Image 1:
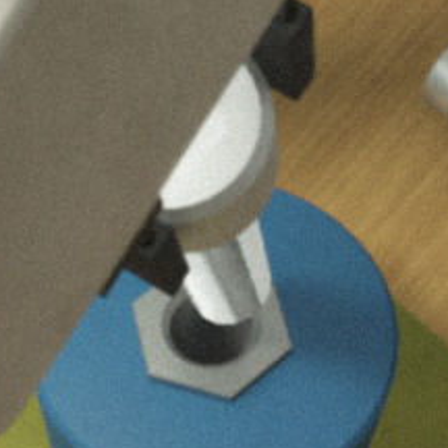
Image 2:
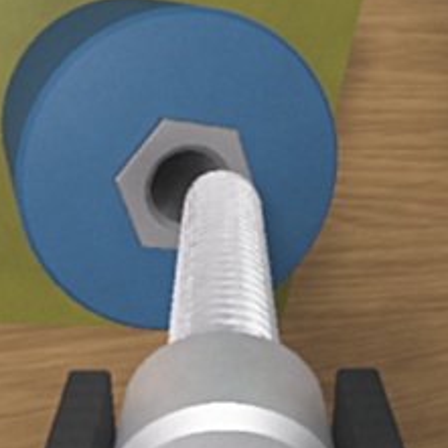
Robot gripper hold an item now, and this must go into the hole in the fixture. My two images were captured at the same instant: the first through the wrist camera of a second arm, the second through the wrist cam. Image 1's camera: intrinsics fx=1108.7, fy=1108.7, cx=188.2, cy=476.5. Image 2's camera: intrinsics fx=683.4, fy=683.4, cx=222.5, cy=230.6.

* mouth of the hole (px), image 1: (211,324)
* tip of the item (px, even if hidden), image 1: (229,284)
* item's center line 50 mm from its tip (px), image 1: (206,221)
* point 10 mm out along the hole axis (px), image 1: (212,302)
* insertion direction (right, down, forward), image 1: [0.00, 0.39, 0.92]
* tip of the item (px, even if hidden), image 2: (222,205)
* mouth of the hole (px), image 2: (189,189)
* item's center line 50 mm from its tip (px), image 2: (223,305)
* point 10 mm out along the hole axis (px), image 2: (200,200)
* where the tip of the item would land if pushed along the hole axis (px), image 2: (207,191)
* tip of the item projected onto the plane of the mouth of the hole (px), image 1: (227,311)
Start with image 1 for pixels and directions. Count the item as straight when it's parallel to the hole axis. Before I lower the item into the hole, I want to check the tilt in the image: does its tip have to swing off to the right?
No
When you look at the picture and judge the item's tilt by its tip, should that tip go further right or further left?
The tip should go further left.
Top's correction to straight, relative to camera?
19° away from the camera.
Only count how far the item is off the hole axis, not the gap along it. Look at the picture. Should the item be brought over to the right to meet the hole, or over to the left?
left
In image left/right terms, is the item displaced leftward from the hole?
No
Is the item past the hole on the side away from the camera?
Yes
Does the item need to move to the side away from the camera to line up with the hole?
No
